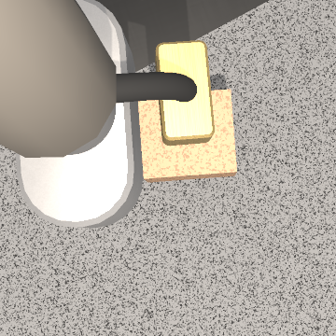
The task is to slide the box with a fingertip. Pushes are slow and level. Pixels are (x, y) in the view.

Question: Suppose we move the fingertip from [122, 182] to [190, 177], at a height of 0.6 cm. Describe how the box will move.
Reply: It slides, and turns counterclockwise by about 30° (seen from above).
